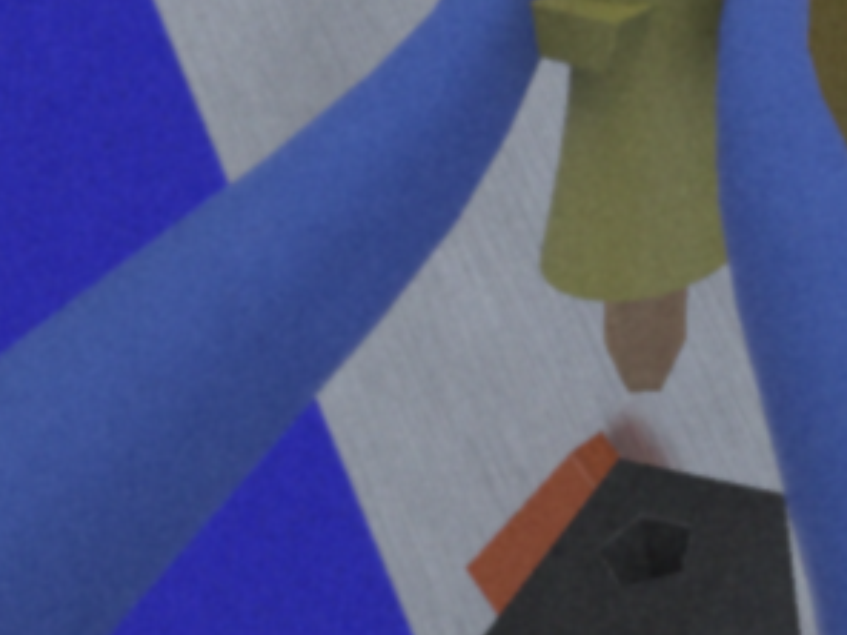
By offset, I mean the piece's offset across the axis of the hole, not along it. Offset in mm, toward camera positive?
-2.0 mm

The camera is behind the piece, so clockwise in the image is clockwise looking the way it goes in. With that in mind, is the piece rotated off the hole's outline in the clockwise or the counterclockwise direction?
It's rotated off in the clockwise direction.

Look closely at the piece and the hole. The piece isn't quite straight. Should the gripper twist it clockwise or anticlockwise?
anticlockwise

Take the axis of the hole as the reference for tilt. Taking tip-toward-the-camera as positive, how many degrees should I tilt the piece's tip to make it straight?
-2 degrees

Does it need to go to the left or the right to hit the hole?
left

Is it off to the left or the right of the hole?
right

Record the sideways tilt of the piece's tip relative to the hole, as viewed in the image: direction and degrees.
Left, 8°

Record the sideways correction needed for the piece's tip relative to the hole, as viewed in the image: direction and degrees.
Right, 8°
